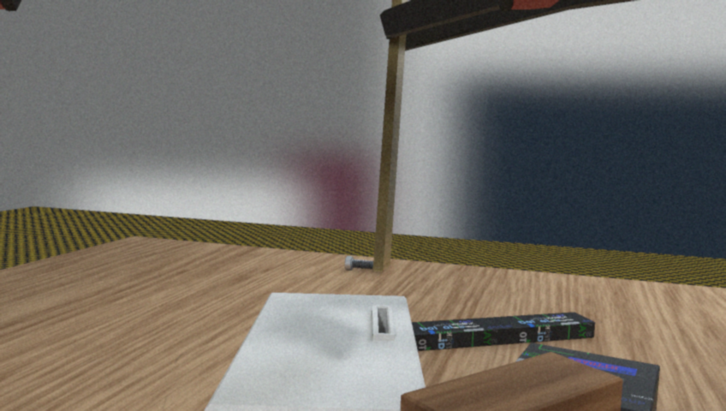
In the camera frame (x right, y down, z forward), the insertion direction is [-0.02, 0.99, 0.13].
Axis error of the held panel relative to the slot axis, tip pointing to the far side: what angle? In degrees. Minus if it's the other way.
-9

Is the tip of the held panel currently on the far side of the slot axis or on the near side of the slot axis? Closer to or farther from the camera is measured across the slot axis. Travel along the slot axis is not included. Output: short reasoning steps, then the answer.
Tip at (382, 268), slot at (382, 318)
Gap along the axis ≈ 25.5 mm
Pushed straight in, it lands at (379, 344)
Its miss has a component of 25.8 px to the near side
Scale that way ≈ 0.91 px/mm
Offset = 25.8 / 0.91 = 28.4 mm
=> near side

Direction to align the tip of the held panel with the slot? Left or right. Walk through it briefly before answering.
Tip at (382, 268), slot at (382, 318)
Gap along the axis ≈ 25.5 mm
Pushed straight in, it lands at (379, 344)
Its miss has a component of 2.3 px left
Scale that way ≈ 2.87 px/mm
Offset = 2.3 / 2.87 = 0.8 mm
=> right

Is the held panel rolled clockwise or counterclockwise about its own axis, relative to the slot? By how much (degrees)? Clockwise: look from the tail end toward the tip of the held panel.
clockwise, 6°
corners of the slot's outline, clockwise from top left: (377, 306), (386, 306), (389, 332), (378, 332)
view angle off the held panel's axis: 86°
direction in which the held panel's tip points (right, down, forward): [-0.07, 1.00, -0.03]
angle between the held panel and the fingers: 71°
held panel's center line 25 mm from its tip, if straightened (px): (384, 191)
